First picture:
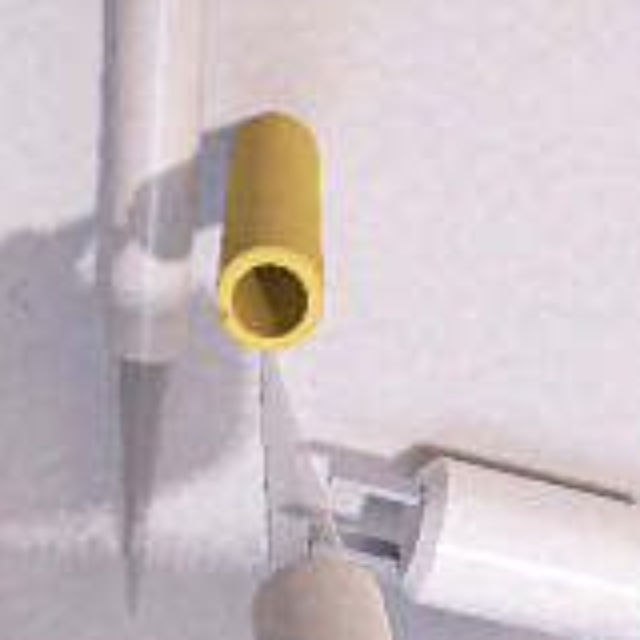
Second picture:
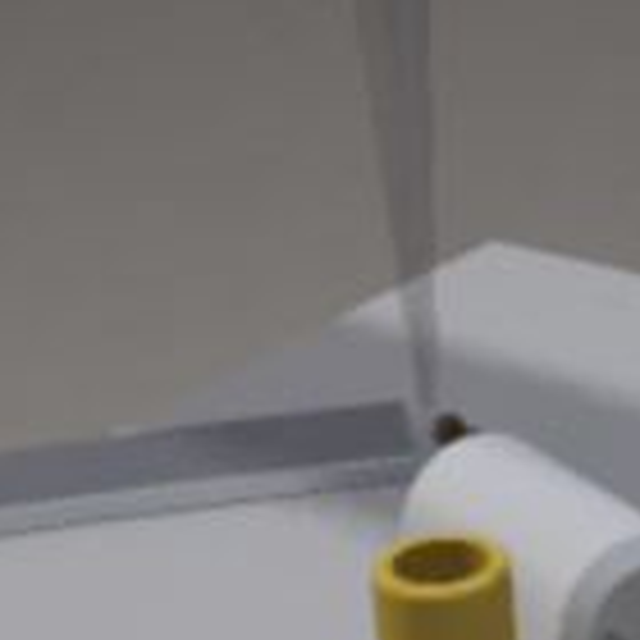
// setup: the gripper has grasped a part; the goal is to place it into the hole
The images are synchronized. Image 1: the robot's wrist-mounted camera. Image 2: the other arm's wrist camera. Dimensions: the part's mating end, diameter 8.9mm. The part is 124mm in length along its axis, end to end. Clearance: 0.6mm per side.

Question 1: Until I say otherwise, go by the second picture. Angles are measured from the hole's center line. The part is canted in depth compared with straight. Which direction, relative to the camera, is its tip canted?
Toward the camera
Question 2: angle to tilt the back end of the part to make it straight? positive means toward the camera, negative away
+7°
